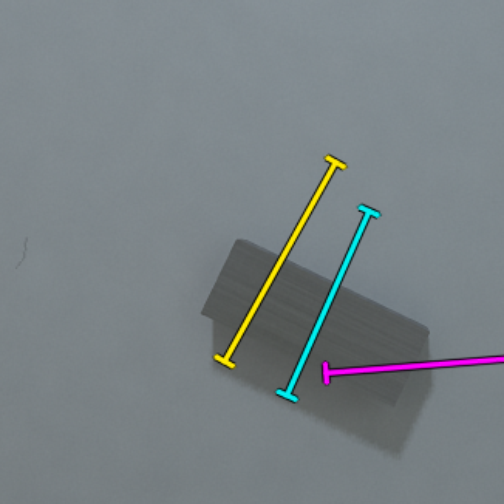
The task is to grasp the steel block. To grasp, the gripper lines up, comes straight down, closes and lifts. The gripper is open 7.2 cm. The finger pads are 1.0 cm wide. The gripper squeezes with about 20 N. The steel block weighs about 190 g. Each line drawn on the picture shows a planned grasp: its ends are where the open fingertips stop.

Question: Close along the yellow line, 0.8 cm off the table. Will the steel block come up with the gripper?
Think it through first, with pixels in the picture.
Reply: Open fingertips: (224, 361) and (335, 162)
Way in: clear.
The fingers overlap it by 0.7 cm from their tips.
Width at the pads: 2.6 cm
Once gripped, the pads press on it about 5° from head-on.
Weight: about 190 g
Center of mass: (317, 320), 1.9 cm horizontally from the middle of where it's gripped
The pads can hold that.
Answer: Yes.
